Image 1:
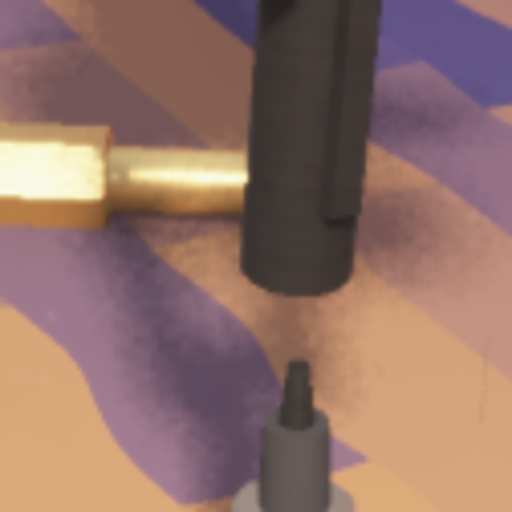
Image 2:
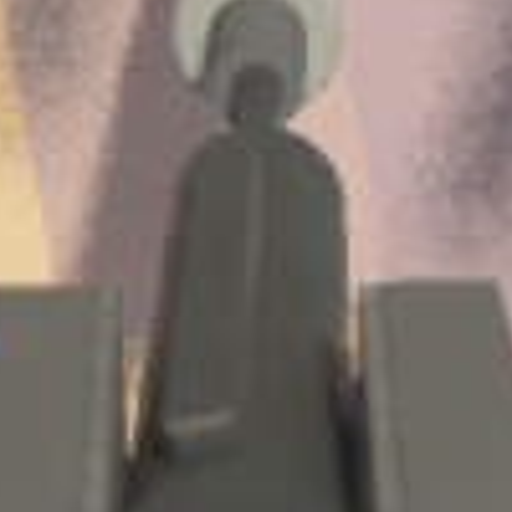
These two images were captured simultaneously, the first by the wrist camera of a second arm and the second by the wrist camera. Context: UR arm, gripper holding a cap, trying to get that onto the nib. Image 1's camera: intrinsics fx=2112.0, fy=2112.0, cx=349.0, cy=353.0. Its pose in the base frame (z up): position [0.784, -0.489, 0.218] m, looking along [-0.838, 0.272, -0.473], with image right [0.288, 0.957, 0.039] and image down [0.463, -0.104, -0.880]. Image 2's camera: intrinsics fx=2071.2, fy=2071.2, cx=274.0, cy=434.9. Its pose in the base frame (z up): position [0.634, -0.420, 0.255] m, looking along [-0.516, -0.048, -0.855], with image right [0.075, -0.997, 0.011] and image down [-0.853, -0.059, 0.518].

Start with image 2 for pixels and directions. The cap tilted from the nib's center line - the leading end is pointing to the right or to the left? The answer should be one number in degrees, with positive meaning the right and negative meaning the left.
1

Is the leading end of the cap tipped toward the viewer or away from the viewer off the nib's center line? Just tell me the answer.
Away

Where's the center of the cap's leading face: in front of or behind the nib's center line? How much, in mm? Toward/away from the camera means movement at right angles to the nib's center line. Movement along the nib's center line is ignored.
Behind, 1.9 mm
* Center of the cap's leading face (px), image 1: (295, 269)
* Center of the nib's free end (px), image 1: (298, 364)
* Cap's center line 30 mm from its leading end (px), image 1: (315, 38)
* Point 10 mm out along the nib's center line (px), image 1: (300, 291)
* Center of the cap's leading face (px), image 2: (258, 206)
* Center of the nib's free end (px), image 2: (258, 124)
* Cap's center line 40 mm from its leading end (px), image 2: (244, 441)
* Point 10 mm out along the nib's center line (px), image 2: (258, 173)
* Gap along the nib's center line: 12.0 mm
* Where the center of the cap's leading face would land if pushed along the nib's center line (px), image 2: (258, 145)
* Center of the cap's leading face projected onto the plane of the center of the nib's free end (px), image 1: (293, 357)
